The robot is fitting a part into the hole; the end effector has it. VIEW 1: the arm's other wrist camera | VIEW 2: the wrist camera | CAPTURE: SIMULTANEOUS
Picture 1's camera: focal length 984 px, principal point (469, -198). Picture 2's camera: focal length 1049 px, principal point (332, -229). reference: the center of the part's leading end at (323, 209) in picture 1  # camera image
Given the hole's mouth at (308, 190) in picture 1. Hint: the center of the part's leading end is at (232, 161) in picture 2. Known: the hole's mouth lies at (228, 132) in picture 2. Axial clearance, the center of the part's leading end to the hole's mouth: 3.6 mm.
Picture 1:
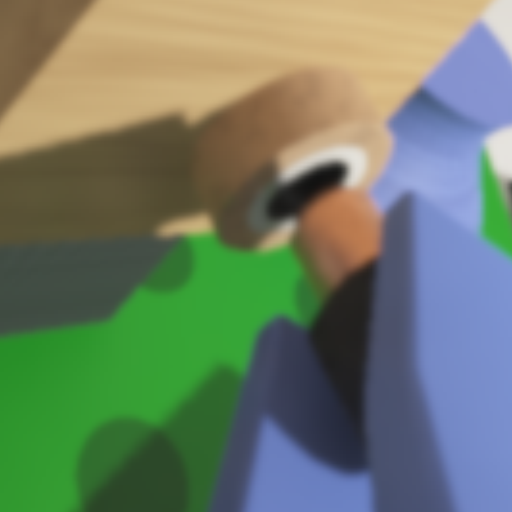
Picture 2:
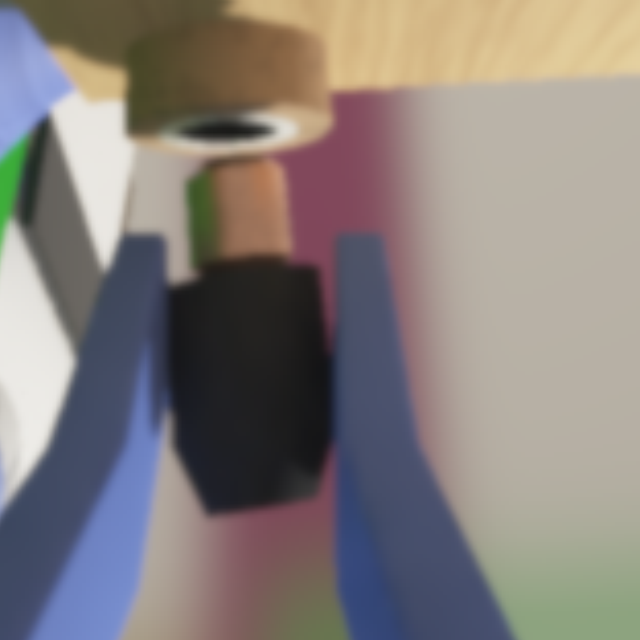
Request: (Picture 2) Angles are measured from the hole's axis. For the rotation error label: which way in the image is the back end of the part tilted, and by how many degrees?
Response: Right, 5°
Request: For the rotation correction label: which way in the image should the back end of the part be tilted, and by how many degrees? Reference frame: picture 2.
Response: Left, 5°
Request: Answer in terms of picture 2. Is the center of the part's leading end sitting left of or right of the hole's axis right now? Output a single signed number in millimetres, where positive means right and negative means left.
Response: 1
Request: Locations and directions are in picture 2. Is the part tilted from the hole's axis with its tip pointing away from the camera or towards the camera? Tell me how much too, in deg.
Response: away, 1°
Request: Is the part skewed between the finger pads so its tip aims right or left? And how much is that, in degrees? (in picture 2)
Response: left, 8°
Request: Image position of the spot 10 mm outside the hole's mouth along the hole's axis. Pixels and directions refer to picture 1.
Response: (339, 253)
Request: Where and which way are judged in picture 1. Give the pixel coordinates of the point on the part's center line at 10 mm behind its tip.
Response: (358, 270)
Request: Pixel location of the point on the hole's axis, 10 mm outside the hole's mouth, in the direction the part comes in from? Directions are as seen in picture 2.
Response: (228, 214)
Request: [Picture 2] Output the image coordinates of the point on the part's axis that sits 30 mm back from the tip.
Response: (255, 432)
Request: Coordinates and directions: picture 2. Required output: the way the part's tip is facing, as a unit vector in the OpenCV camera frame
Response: [-0.14, -0.83, 0.53]
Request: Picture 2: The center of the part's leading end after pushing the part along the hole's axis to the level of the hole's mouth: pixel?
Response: (232, 133)
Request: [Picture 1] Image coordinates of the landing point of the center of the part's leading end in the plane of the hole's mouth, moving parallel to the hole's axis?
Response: (313, 188)
